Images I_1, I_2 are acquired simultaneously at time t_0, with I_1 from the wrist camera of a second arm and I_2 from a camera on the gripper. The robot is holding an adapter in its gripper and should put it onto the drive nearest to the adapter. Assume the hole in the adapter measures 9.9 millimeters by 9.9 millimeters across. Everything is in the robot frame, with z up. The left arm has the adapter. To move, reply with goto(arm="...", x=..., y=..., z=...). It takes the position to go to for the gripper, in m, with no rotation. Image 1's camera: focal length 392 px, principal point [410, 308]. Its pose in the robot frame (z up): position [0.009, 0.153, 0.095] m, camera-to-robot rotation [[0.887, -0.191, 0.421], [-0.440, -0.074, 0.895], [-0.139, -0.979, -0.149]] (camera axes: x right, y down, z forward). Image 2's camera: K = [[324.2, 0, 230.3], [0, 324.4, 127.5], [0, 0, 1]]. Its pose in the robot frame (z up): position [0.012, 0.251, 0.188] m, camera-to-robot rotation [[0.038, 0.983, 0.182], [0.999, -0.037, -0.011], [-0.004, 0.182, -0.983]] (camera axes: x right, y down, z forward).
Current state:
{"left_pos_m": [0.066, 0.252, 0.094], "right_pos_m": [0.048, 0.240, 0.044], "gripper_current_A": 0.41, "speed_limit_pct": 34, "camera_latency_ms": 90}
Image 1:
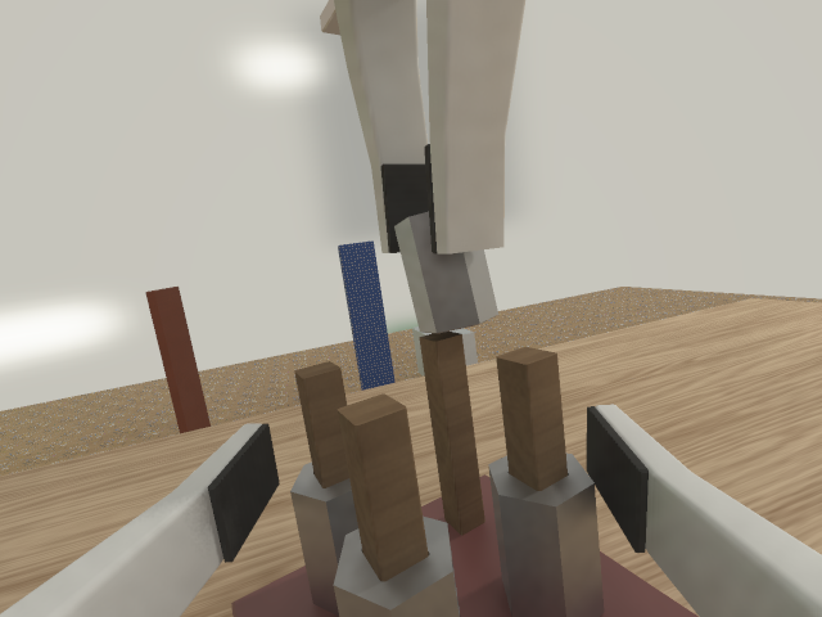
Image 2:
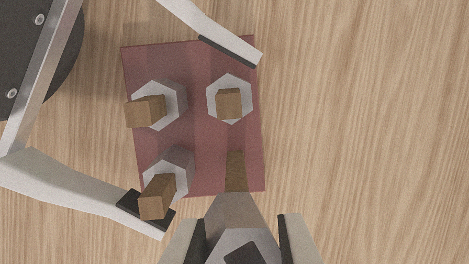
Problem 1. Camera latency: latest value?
90 ms
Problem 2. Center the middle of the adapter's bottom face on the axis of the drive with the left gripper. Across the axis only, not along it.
goto(arm="left", x=0.060, y=0.254, z=0.094)
